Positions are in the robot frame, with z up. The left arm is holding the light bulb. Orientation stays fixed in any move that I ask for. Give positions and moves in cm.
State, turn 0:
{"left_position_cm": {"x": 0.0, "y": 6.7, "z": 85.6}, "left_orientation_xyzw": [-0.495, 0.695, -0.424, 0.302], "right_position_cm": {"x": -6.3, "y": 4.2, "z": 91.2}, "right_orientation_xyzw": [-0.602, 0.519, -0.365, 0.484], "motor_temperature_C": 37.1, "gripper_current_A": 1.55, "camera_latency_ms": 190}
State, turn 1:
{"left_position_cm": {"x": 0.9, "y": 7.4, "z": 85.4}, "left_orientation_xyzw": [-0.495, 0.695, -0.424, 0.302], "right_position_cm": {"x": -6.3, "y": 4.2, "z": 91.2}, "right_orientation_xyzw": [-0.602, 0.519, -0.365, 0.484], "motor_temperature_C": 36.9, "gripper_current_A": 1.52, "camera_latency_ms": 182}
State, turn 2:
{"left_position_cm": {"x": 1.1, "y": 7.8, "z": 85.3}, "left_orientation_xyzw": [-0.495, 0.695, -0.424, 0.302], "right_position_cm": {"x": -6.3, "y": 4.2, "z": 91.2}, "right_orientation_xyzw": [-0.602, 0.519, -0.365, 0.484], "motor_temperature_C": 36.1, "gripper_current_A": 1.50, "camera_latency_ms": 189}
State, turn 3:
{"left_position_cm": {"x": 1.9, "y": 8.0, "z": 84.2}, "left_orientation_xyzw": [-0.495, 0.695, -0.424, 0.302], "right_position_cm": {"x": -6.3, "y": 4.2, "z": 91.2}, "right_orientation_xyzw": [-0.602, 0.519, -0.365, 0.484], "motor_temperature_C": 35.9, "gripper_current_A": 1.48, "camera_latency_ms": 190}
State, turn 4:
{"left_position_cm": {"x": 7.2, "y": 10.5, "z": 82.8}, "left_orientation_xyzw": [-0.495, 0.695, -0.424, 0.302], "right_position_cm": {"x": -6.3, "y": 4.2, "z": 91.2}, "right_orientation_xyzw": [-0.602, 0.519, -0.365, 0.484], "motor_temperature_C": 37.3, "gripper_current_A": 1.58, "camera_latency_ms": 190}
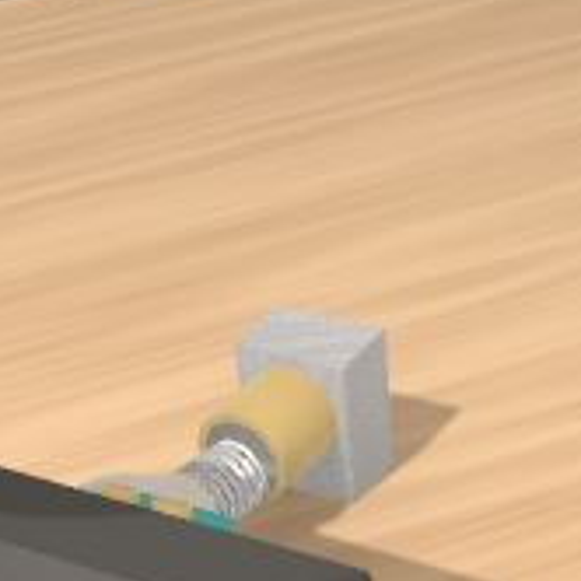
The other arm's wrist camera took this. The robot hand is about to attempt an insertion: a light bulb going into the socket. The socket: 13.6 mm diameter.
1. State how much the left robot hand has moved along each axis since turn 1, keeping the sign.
{"x": 6.3, "y": 3.1, "z": -2.6}
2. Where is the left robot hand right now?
{"x": 7.2, "y": 10.5, "z": 82.8}
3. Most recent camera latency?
190 ms
